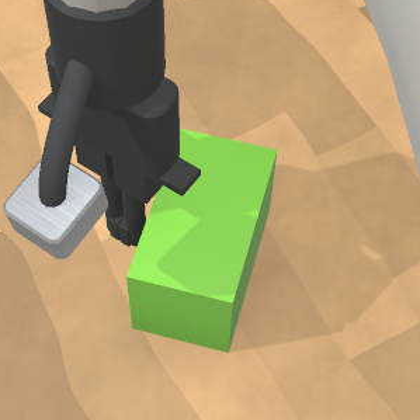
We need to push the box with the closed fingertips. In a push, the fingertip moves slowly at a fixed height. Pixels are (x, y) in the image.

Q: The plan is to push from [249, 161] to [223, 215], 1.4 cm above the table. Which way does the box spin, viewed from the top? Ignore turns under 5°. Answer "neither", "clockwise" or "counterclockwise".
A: neither
